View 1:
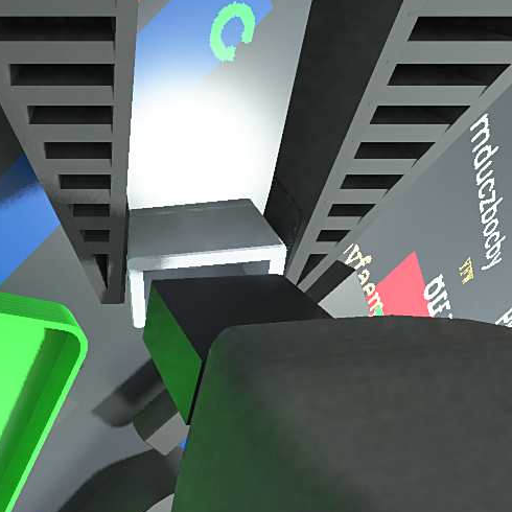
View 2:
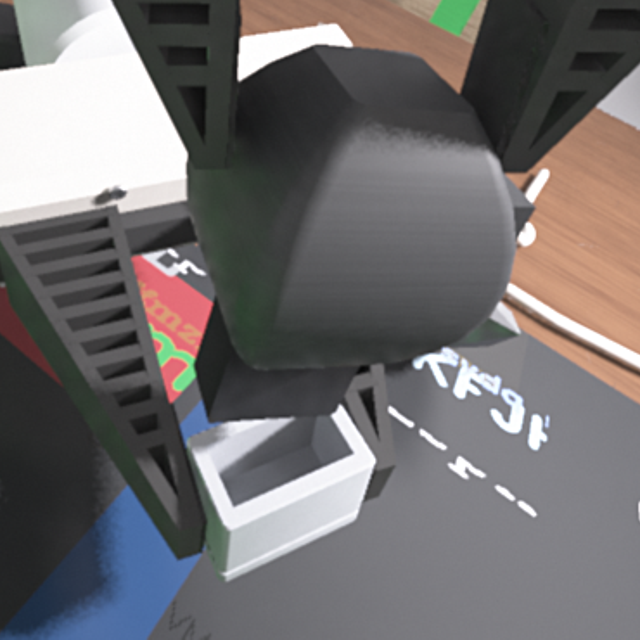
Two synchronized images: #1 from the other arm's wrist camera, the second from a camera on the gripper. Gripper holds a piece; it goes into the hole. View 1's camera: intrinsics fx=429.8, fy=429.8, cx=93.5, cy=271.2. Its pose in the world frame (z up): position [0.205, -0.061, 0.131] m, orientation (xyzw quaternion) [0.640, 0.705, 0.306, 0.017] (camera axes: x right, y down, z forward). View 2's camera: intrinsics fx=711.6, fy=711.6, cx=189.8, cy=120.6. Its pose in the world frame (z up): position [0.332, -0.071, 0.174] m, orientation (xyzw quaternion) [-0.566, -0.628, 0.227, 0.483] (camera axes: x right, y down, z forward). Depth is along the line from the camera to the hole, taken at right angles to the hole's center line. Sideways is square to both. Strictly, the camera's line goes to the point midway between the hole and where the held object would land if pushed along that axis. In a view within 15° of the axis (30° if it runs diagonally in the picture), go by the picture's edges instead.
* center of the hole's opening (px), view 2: (279, 449)
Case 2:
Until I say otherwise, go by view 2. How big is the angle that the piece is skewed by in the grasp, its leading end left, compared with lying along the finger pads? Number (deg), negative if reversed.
11
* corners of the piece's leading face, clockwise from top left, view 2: (194, 371), (309, 365), (330, 415), (208, 423)
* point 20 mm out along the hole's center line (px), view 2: (289, 393)
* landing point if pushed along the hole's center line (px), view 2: (257, 426)
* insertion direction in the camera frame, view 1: [0.01, -0.55, 0.84]
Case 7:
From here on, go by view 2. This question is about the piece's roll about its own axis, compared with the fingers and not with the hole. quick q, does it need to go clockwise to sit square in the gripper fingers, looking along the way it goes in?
yes
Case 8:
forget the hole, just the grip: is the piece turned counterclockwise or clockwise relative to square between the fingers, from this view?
counterclockwise
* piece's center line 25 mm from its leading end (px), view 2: (299, 301)
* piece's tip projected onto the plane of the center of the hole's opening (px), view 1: (197, 267)
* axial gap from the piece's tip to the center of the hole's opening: 1.23 cm
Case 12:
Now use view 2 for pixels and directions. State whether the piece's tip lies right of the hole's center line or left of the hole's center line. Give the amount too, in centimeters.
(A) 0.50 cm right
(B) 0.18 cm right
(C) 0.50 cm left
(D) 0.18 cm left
C
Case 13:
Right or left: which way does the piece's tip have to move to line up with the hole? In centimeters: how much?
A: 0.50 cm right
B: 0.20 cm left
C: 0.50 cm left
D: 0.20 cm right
A
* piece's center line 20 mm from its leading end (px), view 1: (269, 377)
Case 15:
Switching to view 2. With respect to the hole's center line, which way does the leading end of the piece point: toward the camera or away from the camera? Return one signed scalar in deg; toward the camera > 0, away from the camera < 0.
9
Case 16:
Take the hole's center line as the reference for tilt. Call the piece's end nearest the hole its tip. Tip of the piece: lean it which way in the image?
Right
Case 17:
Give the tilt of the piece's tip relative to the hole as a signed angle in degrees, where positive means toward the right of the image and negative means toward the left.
-10°
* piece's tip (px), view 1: (209, 303)
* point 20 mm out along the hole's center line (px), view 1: (228, 354)
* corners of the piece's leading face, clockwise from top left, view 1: (152, 279), (276, 273), (260, 323), (143, 332)
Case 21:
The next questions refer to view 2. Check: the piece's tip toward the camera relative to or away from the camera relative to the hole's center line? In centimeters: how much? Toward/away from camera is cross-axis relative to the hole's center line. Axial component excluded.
0.38 cm away
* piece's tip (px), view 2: (262, 393)
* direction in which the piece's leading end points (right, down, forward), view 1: [-0.22, -0.49, 0.85]
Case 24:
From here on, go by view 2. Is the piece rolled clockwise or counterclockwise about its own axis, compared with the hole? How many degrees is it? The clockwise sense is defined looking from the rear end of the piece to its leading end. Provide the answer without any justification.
11° clockwise
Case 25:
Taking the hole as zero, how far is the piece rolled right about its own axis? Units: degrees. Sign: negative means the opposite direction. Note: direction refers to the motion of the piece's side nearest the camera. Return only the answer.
-11
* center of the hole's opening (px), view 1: (205, 289)
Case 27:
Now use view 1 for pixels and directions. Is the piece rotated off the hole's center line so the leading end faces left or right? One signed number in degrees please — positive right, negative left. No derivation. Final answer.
-13
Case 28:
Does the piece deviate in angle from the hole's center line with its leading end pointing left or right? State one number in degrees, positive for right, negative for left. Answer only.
-13
